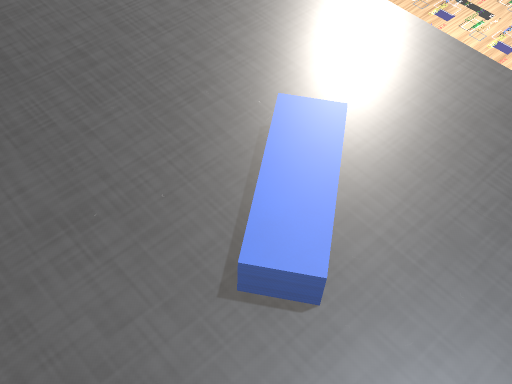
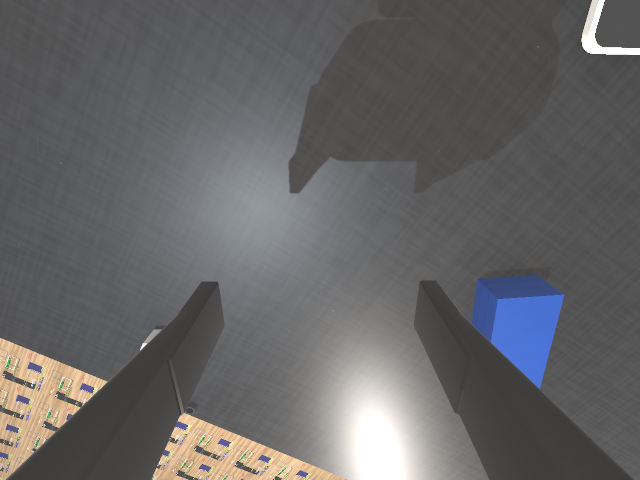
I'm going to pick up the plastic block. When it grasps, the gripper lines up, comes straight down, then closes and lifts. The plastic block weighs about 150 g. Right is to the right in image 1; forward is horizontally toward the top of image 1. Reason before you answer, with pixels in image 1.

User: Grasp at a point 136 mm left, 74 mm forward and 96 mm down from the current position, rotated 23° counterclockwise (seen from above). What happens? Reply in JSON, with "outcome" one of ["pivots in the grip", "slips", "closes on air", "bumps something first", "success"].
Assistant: Open fingertips: (193, 311) and (335, 295)
Their height above the table: 10 mm
Way in: clear.
The fingers overlap it by 18 mm from their tips.
They meet a corner or a slope.
That's too steep for friction to hold.
Answer: {"outcome": "slips"}
